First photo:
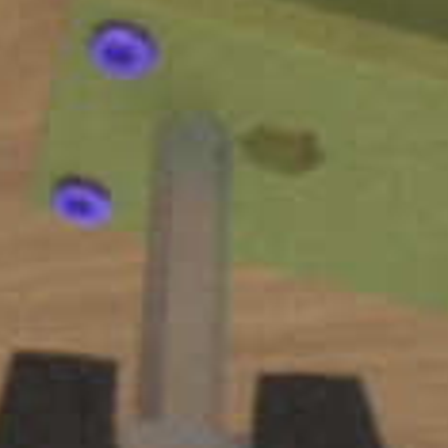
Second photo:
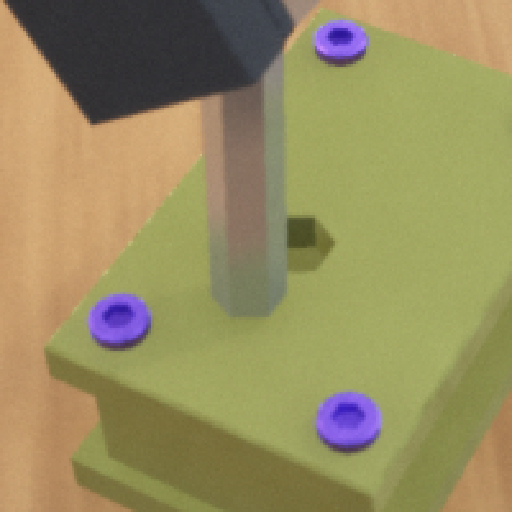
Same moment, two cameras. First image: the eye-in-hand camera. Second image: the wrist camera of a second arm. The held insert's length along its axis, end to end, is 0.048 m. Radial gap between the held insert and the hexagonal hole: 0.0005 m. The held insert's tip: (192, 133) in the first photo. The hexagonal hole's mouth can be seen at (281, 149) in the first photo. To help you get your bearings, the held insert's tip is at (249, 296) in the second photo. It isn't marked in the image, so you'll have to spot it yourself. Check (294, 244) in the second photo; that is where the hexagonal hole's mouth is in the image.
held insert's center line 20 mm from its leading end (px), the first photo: (184, 315)
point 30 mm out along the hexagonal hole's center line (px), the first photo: (231, 433)
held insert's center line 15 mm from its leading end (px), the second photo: (245, 180)
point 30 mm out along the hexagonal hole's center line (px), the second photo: (281, 26)
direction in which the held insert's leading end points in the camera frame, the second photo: [-0.03, 0.76, 0.65]
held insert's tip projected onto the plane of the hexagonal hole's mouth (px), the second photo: (250, 301)
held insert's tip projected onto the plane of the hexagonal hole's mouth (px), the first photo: (194, 125)
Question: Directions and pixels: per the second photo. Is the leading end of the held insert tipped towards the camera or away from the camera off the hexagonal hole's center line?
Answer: towards
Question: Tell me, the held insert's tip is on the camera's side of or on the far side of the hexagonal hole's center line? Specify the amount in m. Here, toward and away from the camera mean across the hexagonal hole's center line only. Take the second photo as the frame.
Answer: 0.007 m to the camera's side
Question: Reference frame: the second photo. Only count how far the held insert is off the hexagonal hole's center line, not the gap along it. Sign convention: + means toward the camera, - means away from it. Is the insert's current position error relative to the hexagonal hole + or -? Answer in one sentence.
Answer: The error is +.
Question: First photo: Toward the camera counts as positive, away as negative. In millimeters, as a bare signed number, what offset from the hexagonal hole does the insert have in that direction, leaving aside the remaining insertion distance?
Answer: 1
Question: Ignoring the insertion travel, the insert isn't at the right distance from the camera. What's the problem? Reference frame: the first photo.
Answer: It's too close to the camera.
